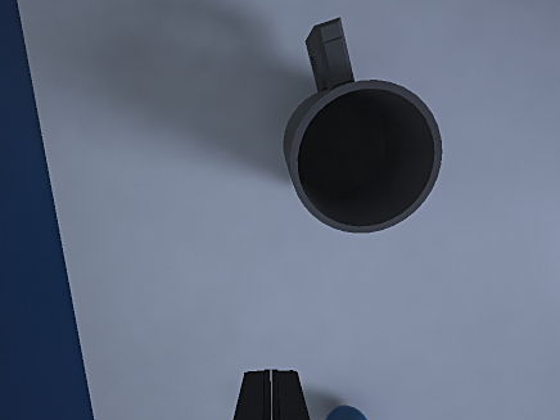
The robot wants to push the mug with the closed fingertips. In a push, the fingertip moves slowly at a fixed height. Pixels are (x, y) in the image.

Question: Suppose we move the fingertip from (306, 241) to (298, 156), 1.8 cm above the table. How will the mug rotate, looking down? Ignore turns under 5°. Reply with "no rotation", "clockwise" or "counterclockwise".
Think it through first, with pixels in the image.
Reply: In the image, it goes mostly up.
The center of mass is at (344, 139). Projected to the push's height, it's at (339, 137).
The push's line passes left of the center of mass.
Pushing up, left of the center of mass, turns it clockwise.
Answer: clockwise
